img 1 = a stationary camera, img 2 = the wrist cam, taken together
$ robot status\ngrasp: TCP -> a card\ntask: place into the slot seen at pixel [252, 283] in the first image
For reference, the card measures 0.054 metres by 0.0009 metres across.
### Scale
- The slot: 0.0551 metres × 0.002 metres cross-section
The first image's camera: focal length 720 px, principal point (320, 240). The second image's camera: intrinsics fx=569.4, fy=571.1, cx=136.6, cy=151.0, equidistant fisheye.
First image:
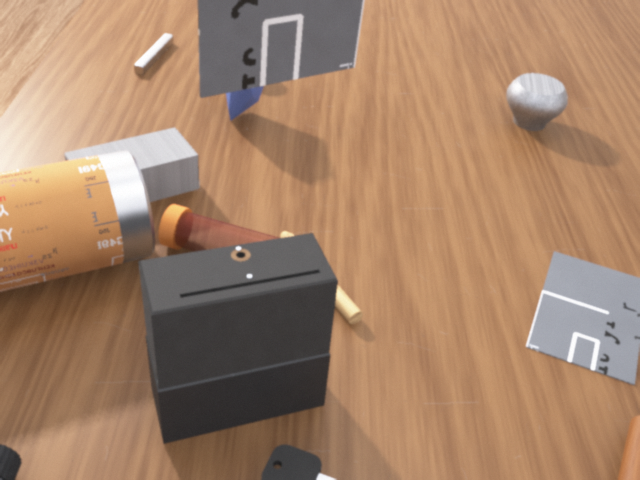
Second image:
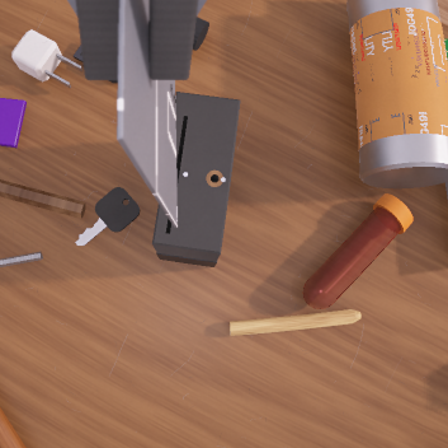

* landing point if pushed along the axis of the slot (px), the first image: (272, 275)
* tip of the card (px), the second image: (174, 139)
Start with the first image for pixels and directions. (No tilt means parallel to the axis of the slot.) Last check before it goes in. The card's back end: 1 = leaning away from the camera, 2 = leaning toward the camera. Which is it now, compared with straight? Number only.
2
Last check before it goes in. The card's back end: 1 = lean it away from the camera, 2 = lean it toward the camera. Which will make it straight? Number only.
1
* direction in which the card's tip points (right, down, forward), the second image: [0.16, 0.28, 0.95]
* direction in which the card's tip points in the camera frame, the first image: [-0.09, 0.72, 0.69]
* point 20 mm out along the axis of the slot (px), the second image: (176, 162)
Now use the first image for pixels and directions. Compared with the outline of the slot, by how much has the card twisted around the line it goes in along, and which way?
Anticlockwise, 9°.
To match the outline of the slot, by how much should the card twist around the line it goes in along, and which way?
Clockwise, 9°.
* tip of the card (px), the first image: (280, 81)
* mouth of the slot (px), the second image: (177, 173)
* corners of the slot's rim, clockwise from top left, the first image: (180, 294), (317, 269), (319, 272), (181, 297)
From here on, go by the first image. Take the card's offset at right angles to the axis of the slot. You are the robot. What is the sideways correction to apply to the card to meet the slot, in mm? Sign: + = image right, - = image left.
-7.7 mm
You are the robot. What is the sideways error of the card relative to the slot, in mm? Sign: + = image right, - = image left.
+7.7 mm
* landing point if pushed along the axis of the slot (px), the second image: (179, 193)
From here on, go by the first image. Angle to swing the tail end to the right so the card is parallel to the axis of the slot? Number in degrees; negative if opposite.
-1
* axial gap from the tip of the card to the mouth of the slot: 82.5 mm
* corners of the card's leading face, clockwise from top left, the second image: (172, 64), (174, 63), (177, 222), (174, 222)
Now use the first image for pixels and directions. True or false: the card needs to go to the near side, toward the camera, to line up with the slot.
True
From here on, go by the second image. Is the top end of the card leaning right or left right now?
Left
